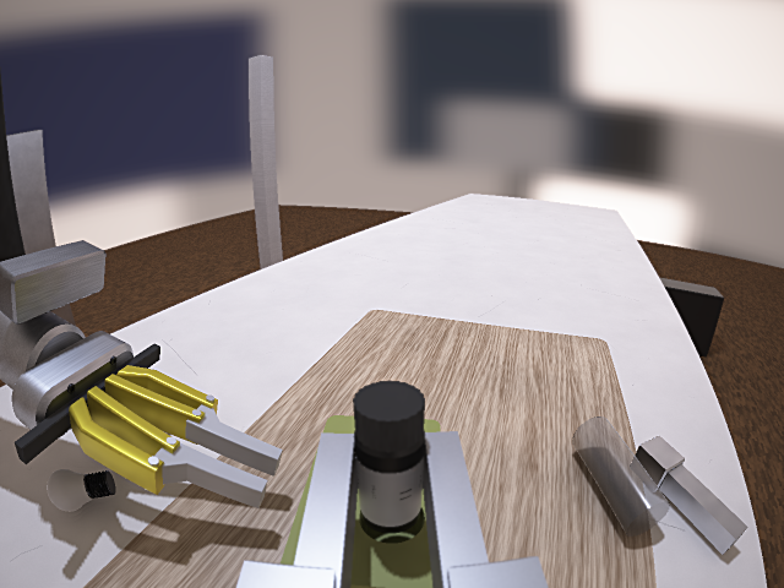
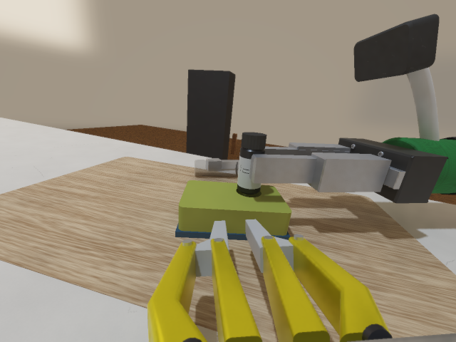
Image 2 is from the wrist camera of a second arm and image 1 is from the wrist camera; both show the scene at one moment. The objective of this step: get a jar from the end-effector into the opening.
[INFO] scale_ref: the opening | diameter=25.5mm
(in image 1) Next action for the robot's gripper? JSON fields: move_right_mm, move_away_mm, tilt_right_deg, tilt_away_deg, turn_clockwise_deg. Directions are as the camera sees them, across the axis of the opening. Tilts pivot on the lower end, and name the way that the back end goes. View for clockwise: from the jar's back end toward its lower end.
{"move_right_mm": 0.5, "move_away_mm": -0.7, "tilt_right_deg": 0, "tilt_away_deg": -2, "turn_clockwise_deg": 0}
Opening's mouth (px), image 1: (392, 517)
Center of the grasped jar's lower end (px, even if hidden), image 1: (390, 513)
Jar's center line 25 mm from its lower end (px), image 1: (390, 470)
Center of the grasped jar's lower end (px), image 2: (248, 190)
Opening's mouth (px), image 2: (248, 191)
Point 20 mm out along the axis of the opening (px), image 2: (251, 172)
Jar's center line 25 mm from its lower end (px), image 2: (250, 166)
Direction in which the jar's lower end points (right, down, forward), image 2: [-0.06, 0.94, 0.33]
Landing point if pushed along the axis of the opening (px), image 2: (248, 191)
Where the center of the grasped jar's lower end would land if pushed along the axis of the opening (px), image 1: (390, 515)
